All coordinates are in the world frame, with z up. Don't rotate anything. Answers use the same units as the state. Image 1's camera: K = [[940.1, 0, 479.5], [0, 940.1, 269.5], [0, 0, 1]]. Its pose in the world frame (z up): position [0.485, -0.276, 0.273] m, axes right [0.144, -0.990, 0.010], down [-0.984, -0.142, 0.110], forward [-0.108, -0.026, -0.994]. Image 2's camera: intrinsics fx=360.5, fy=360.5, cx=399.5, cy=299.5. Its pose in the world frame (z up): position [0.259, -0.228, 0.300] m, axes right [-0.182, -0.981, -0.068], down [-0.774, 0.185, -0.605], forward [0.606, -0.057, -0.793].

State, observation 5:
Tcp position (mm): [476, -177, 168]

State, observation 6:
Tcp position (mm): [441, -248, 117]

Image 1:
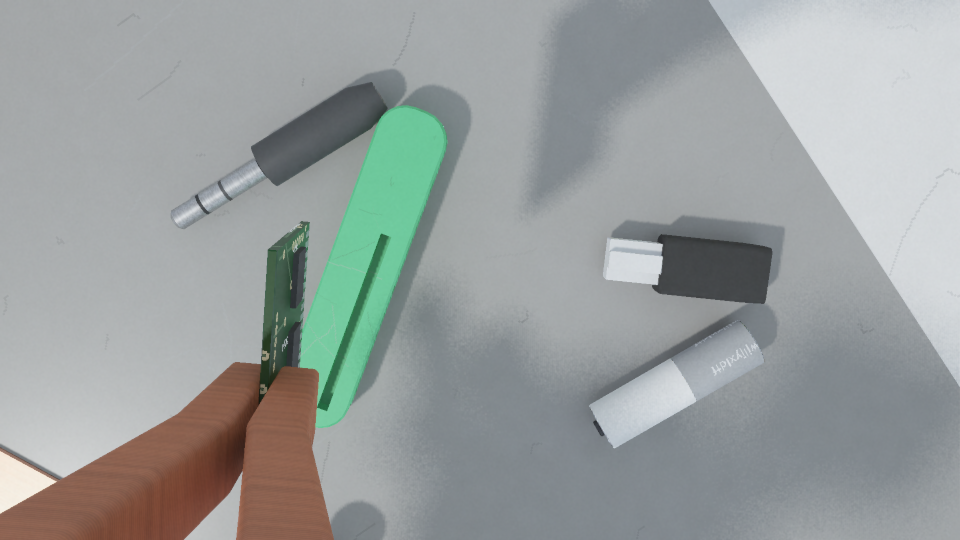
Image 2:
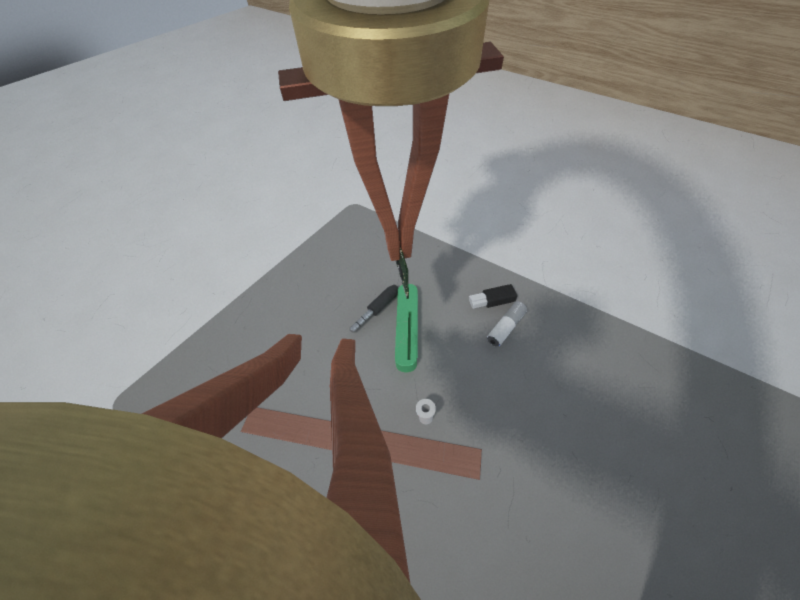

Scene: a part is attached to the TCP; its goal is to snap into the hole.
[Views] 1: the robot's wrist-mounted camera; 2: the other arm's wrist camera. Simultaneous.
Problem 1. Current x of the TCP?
441

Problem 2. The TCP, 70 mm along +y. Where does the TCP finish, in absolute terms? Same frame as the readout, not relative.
[441, -178, 117]

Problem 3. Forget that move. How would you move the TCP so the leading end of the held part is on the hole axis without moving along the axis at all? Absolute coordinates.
[433, -250, 117]

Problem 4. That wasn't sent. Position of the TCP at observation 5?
[476, -177, 168]
